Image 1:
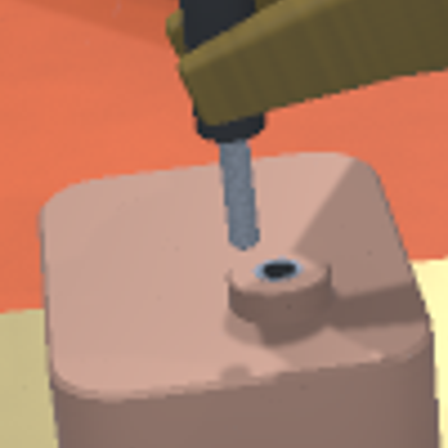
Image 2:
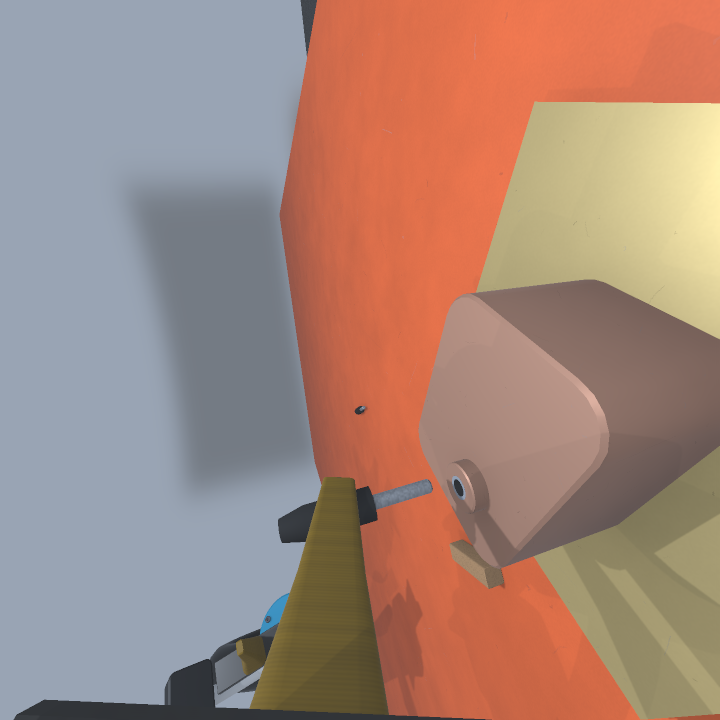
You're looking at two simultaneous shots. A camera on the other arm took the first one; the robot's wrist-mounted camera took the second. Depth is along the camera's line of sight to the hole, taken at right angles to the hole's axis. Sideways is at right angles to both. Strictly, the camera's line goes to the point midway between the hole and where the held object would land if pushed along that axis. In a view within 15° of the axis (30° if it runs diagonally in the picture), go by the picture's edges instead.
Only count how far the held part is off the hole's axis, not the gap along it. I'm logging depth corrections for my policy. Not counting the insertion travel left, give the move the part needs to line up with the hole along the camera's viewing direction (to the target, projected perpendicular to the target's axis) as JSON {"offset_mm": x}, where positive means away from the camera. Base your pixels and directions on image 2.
{"offset_mm": -4.6}

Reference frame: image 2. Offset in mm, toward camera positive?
-4.6 mm

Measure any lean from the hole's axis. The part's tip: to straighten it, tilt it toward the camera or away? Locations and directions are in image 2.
Away, by 5°.

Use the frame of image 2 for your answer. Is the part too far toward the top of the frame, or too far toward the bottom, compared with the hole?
Too far toward the top

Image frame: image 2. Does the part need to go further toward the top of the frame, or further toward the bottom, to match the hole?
Further toward the bottom

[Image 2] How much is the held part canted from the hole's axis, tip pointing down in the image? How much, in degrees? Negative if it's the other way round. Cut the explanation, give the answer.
-1

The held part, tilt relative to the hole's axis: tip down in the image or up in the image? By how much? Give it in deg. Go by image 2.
1 degree up
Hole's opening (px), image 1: [278, 270]
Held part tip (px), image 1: [245, 244]
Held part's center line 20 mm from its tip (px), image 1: [229, 111]
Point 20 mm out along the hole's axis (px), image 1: [265, 133]
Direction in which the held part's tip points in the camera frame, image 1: [0.15, 0.85, 0.50]
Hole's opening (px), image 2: [458, 487]
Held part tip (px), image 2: [430, 485]
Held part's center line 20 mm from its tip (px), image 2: [365, 504]
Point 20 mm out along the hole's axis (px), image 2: [393, 506]
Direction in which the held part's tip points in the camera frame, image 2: [0.96, -0.21, 0.17]
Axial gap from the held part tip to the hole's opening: 6.0 mm
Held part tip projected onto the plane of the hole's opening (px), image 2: [448, 480]
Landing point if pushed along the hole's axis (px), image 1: [249, 284]
